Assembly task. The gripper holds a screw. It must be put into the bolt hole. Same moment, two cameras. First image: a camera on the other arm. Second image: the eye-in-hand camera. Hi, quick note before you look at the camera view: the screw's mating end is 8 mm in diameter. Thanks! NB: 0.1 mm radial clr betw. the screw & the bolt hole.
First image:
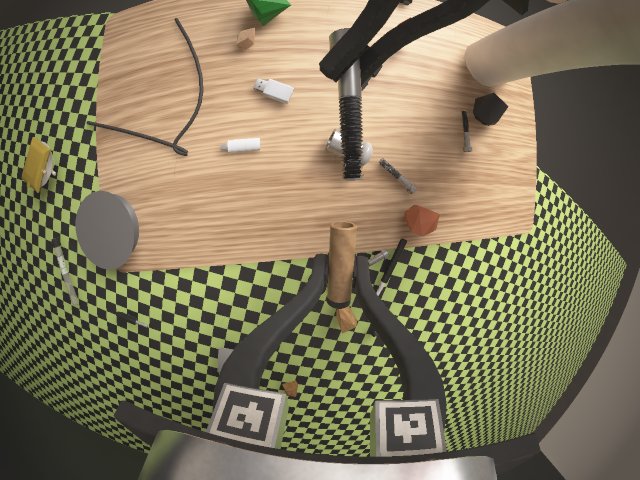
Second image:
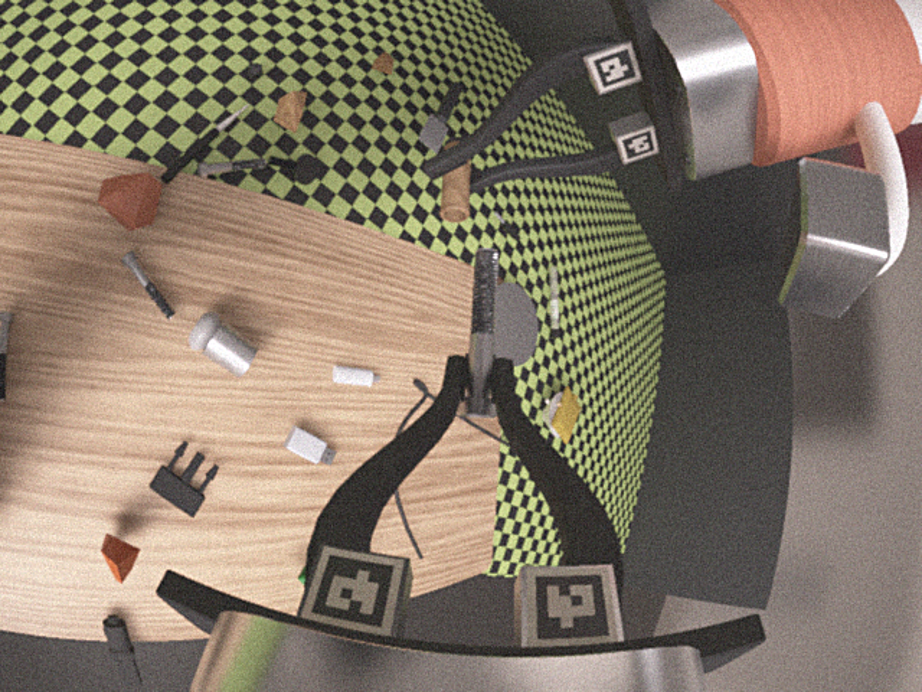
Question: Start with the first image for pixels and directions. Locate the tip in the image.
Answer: (352, 179)
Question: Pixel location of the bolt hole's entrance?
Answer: (343, 224)
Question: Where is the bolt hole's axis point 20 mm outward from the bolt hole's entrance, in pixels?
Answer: (346, 175)
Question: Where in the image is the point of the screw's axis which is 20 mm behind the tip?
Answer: (351, 120)
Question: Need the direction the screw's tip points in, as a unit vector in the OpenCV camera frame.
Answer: [0.03, 0.97, 0.25]
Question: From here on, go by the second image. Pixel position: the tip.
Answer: (486, 252)
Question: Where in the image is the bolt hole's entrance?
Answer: (454, 215)
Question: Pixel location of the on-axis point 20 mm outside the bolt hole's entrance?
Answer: (453, 263)
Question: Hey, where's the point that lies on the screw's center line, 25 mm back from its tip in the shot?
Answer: (482, 326)
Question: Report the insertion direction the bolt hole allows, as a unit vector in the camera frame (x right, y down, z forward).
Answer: [0.02, -0.97, 0.25]
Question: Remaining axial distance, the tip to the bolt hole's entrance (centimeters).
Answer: 2.0 cm
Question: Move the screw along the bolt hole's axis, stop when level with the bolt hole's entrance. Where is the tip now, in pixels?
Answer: (486, 201)
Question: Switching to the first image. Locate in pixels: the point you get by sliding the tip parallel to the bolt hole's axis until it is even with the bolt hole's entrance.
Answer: (349, 237)
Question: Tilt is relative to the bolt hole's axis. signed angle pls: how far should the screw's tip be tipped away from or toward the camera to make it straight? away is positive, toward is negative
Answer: +6°
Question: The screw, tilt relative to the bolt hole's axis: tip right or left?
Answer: Right
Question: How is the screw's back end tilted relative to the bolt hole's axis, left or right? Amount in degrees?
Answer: 4° left
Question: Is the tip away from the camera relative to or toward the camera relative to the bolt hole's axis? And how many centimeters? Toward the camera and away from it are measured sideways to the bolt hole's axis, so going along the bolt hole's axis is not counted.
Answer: 1.4 cm toward
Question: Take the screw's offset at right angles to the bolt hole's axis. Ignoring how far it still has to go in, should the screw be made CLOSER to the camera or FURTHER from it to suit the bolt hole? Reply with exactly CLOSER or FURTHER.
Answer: FURTHER
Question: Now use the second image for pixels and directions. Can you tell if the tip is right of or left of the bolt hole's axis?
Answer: Right
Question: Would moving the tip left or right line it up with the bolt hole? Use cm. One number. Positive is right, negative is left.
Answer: -1.1
